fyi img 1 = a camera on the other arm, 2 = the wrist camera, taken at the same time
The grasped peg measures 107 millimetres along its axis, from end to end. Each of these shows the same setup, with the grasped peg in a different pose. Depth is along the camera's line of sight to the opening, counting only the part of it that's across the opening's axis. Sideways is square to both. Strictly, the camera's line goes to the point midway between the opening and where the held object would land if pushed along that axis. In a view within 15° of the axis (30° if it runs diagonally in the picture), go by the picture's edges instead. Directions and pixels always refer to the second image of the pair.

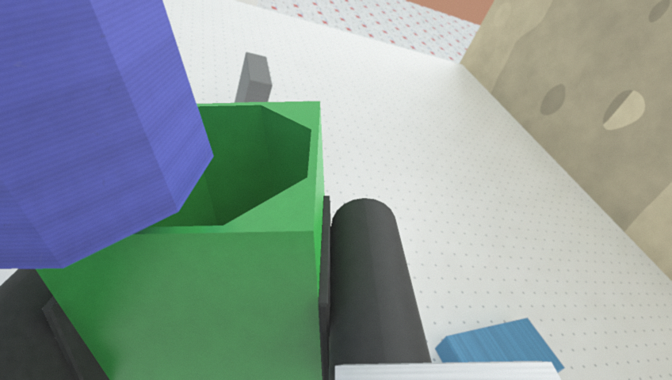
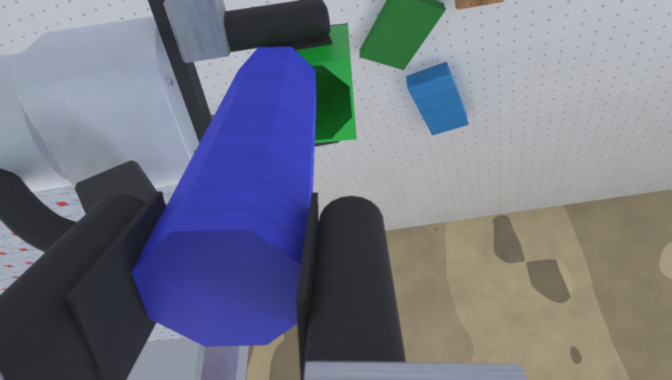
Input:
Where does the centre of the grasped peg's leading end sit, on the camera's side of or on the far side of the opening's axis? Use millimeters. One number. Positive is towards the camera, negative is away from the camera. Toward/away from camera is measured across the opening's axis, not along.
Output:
7.3
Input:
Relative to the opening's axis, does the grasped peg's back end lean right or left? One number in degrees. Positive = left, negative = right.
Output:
0
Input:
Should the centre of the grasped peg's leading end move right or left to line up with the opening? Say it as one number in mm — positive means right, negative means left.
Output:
13.9
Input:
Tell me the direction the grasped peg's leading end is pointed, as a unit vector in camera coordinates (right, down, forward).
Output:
[-0.03, -0.56, 0.83]
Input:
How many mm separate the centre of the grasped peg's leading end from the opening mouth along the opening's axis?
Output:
2.3 mm

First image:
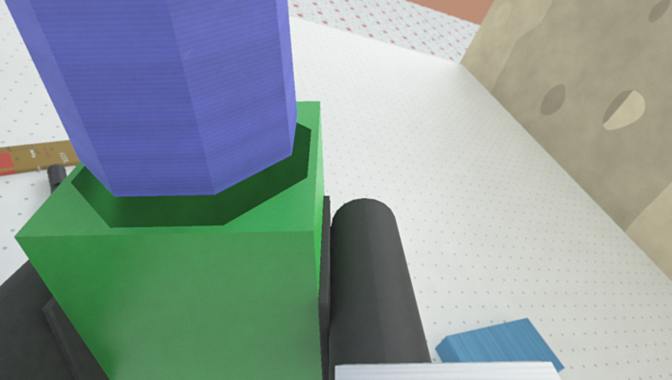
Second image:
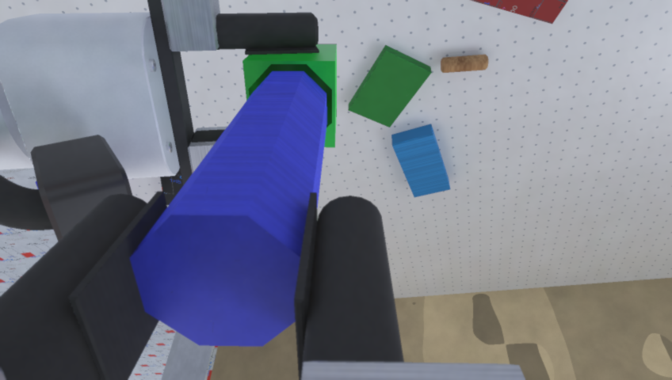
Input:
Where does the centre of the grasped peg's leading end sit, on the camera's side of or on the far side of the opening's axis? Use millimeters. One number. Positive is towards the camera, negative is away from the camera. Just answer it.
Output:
0.0
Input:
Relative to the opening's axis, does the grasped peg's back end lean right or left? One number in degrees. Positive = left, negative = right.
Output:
0
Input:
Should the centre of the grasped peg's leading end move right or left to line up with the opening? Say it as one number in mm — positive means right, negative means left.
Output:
0.0
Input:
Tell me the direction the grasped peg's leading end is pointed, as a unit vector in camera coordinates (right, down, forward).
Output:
[0.02, -0.47, 0.88]
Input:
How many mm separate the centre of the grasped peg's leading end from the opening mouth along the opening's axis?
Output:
3.3 mm
